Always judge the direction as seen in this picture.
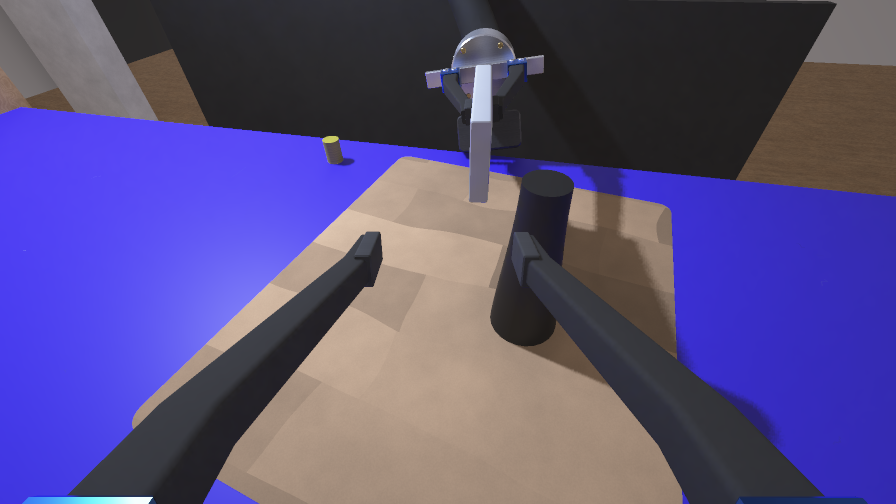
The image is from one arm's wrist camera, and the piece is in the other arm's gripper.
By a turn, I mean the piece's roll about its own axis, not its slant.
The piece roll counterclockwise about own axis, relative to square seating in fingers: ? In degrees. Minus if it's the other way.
-8
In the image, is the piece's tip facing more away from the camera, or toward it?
toward
